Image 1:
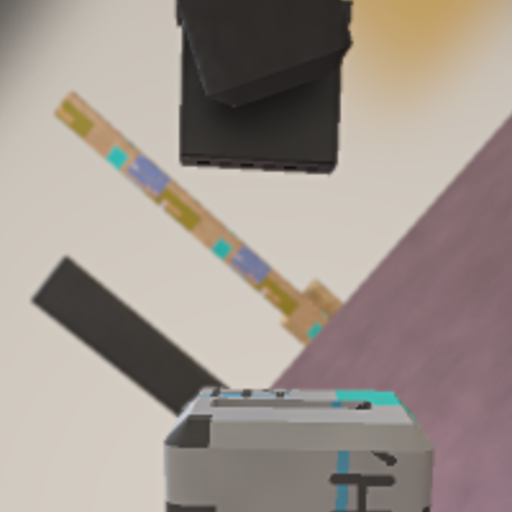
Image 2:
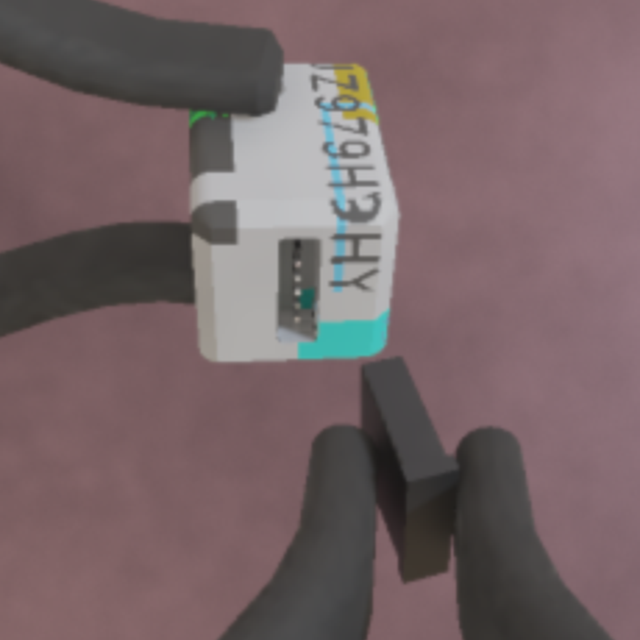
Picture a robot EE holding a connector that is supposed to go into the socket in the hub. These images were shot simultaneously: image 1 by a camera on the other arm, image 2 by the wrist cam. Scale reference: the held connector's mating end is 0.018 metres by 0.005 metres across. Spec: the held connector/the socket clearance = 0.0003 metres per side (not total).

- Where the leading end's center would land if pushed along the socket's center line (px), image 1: (256, 393)
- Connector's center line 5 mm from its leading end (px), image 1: (259, 120)
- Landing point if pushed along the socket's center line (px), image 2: (355, 266)
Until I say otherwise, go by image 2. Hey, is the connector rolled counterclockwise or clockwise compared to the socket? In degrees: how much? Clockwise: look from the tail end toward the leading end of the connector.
Counterclockwise, 4 deg
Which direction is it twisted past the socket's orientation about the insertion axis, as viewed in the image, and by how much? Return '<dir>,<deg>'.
counterclockwise,4
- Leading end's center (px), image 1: (257, 165)
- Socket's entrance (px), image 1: (292, 403)
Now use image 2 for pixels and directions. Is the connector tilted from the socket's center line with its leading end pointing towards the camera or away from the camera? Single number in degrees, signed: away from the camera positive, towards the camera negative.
-3
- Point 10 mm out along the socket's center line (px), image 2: (304, 344)
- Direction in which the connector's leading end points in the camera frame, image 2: [-0.31, -0.72, 0.62]
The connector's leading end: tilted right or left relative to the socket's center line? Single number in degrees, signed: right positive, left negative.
-10
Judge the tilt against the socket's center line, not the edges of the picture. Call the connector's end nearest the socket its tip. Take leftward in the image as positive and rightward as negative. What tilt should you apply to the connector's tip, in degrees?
-10°
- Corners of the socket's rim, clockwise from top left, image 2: (277, 238), (321, 237), (317, 342), (277, 343)
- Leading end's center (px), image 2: (380, 410)
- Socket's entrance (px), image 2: (298, 292)
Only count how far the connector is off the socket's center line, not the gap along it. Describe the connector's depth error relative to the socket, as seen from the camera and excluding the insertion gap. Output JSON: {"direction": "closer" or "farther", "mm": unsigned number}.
{"direction": "closer", "mm": 3.3}
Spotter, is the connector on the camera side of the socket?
Yes
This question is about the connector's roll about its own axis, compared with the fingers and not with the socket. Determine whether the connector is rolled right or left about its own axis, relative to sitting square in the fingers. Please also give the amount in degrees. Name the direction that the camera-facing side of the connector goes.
Right, 1 deg
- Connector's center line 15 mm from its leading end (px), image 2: (422, 512)
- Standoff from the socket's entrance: 26.1 mm
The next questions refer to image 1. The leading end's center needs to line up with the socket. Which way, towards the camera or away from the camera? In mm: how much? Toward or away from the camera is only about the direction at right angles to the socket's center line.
Towards, 7.5 mm
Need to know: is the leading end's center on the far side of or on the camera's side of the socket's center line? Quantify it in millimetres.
Far side, 7.5 mm
